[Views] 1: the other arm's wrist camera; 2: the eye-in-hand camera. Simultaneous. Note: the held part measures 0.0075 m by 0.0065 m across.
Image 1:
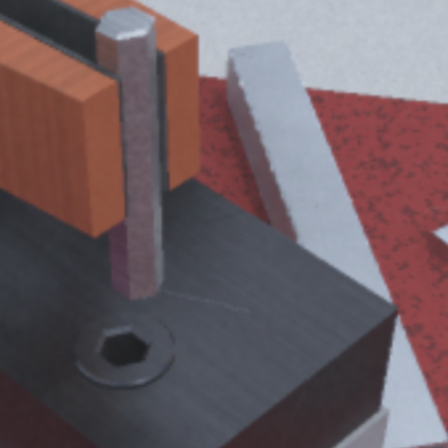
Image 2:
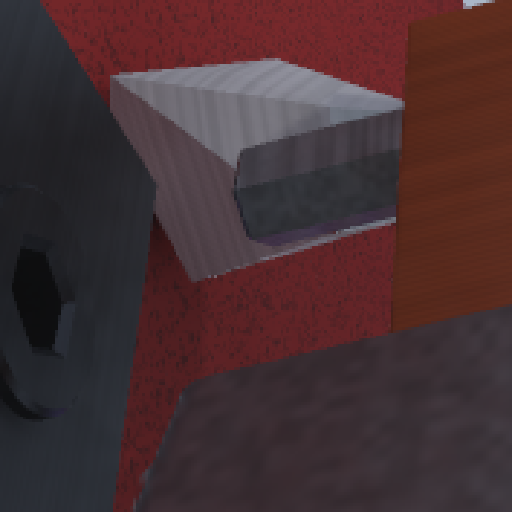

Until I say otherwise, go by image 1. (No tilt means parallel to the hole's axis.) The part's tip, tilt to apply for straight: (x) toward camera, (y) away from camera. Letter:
y
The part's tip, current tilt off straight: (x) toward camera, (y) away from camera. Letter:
x
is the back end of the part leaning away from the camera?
yes
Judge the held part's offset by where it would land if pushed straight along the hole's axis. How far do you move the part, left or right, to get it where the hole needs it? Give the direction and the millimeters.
2 mm left
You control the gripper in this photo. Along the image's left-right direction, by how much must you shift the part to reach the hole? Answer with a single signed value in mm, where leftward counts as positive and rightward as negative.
+2 mm
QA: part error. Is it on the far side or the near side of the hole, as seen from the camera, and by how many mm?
Near side, 3 mm
